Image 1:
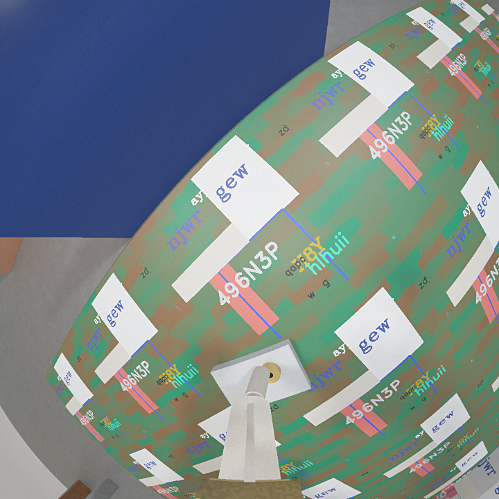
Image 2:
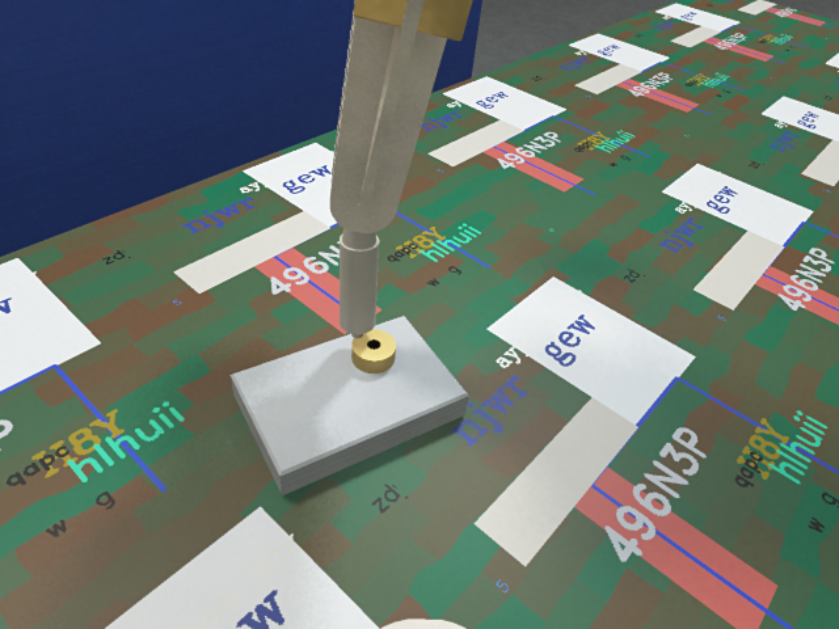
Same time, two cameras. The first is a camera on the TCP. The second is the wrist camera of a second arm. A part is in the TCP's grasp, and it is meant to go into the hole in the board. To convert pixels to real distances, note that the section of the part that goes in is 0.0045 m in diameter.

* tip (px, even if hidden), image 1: (262, 369)
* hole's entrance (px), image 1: (269, 375)
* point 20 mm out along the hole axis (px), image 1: (267, 389)
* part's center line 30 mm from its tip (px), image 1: (256, 390)
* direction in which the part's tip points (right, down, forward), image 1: [0.17, 0.02, 0.99]
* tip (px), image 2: (357, 334)
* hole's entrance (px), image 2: (374, 344)
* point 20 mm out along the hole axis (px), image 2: (376, 303)
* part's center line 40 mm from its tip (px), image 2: (359, 244)
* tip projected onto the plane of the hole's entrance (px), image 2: (357, 335)
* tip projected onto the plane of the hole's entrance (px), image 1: (262, 369)
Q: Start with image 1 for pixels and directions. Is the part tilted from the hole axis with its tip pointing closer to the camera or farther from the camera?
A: farther
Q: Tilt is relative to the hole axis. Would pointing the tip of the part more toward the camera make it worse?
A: No
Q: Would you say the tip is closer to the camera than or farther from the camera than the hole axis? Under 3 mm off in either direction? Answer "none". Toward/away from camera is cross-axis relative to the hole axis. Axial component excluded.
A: closer
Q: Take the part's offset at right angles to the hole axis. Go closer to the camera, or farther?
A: Farther.
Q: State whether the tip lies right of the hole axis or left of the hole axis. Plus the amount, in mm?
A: left, 6.7 mm
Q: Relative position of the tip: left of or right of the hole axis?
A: left
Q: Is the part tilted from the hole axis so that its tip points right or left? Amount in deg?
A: right, 1 degree
